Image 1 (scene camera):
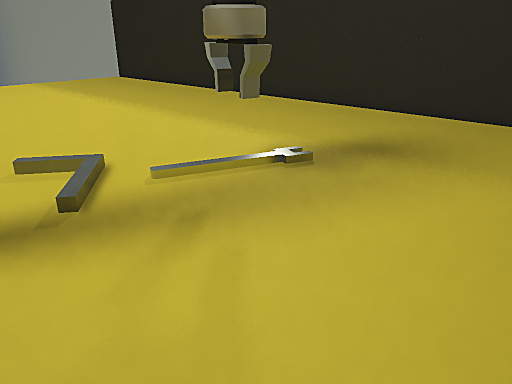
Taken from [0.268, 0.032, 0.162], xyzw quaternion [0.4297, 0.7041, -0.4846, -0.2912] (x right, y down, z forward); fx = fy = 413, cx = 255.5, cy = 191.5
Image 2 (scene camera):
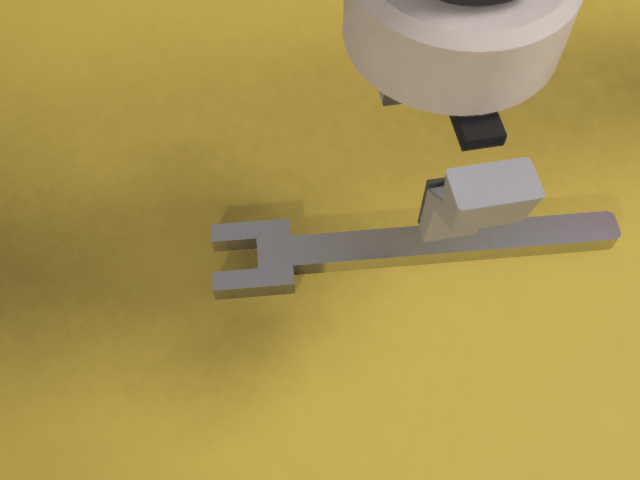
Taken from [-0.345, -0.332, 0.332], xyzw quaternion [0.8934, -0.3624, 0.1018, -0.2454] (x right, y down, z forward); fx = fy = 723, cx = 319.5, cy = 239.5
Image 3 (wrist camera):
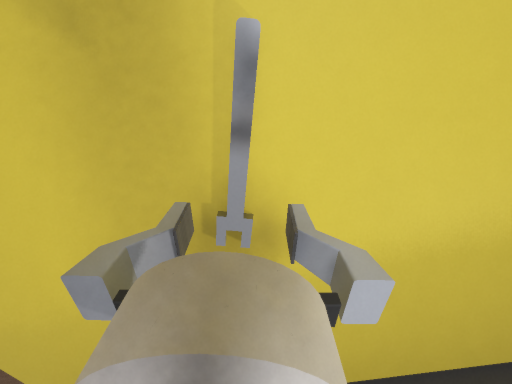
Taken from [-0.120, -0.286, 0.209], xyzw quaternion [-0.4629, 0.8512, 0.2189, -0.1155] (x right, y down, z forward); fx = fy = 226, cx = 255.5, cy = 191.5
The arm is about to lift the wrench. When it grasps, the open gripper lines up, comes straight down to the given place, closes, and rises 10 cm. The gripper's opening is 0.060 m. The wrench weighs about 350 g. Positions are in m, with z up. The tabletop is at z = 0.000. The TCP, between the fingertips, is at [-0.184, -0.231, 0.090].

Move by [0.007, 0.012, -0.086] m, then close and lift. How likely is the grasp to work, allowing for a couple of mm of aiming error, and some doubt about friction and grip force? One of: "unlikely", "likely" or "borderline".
likely

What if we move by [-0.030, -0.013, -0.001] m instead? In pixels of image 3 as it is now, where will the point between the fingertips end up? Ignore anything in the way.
[280, 238]

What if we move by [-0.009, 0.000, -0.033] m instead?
[249, 201]

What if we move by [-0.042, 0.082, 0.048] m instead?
[164, 368]

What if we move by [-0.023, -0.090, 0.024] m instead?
[418, 196]

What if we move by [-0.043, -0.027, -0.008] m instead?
[306, 236]

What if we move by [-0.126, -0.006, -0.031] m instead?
[321, 286]

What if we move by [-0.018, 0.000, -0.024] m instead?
[255, 215]

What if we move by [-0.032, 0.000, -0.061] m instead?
[263, 203]
